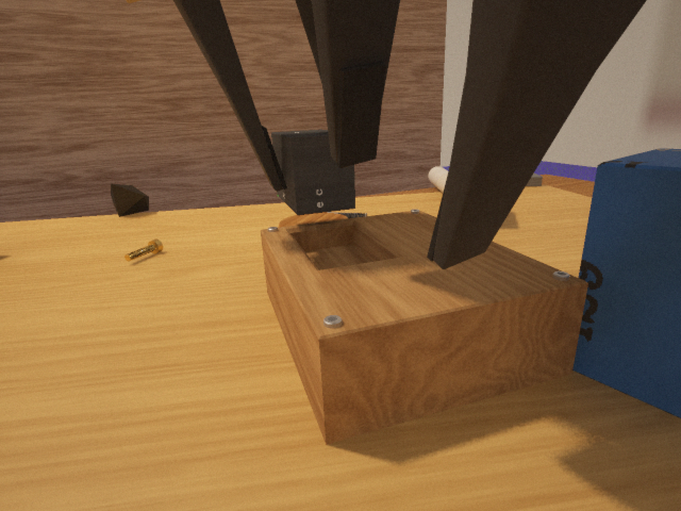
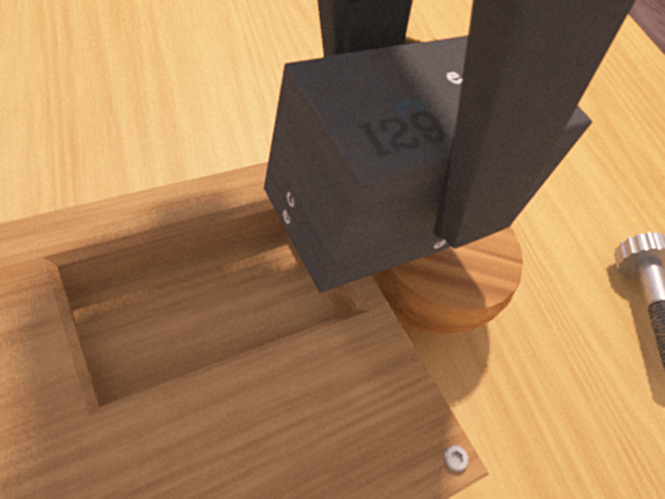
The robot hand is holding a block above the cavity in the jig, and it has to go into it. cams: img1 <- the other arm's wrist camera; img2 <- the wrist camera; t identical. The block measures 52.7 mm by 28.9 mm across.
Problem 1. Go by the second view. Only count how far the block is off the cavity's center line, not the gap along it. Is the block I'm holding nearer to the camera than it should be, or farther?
It's farther than it should be.
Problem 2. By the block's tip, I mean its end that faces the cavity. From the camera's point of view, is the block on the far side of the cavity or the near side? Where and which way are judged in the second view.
The far side
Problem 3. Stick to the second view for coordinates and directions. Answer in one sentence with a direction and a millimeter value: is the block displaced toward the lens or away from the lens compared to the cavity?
It is displaced 28 mm away from the lens.
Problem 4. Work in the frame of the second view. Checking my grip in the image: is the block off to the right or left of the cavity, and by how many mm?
Right, 33 mm
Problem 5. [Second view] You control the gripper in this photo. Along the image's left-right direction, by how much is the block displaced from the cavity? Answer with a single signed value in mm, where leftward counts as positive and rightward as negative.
-33 mm
